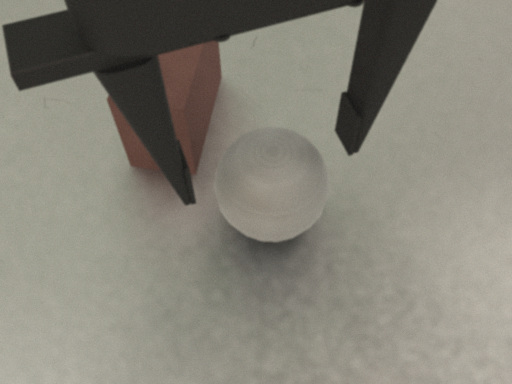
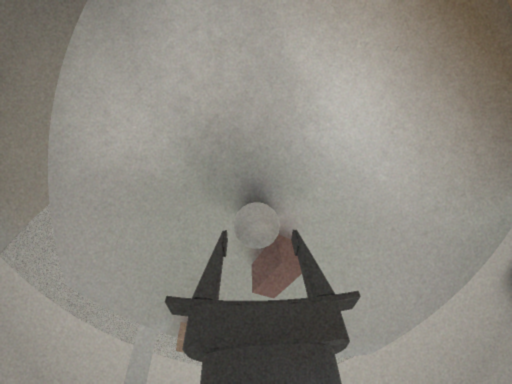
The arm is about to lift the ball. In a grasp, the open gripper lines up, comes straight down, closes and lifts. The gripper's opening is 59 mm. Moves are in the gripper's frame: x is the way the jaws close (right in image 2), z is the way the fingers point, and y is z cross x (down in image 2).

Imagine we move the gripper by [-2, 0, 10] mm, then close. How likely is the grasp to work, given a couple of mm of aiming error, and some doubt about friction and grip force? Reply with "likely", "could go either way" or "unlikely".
could go either way

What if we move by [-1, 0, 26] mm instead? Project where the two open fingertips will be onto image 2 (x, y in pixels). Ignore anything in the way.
[228, 218] and [286, 218]

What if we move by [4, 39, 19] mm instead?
[234, 250] and [288, 249]

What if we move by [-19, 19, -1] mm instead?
[209, 250] and [270, 250]
